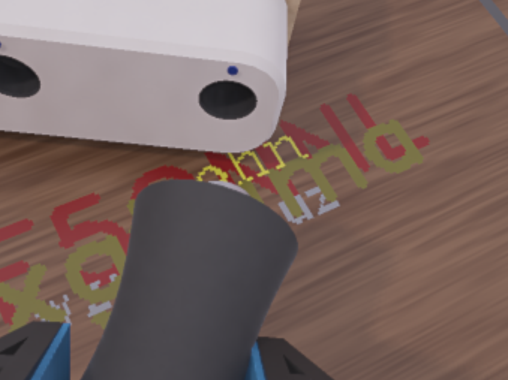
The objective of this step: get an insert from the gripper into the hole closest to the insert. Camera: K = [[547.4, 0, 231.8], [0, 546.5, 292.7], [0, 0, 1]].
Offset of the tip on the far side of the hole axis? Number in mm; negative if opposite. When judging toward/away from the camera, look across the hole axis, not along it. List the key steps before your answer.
Tip at (226, 198), hole at (227, 101)
Gap along the axis ≈ 25.2 mm
Pushed straight in, it lands at (232, 76)
Its miss has a component of 24.5 px to the near side
Scale that way ≈ 3.65 px/mm
Offset = 24.5 / 3.65 = 6.7 mm
Answer: -6.7
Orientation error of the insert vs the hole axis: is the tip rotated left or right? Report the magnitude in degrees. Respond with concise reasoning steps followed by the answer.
Tip at (226, 198)
30 mm back along its center line: (171, 366)
If it were straight, that would be at (216, 376)
The difference has a component of 45.5 px left
At about 6.8 px/mm, that's 45.5 / 6.8 = 6.7 mm
Its rear end leans asin(6.7 / 30) = 13° that way, so its tip points right
Answer: right, 13°
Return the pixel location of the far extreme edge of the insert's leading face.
(224, 213)
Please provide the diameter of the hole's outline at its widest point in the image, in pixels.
54 px
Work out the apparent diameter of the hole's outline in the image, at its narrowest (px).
36 px
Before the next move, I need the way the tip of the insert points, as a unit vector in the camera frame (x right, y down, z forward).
[0.26, -0.88, 0.39]
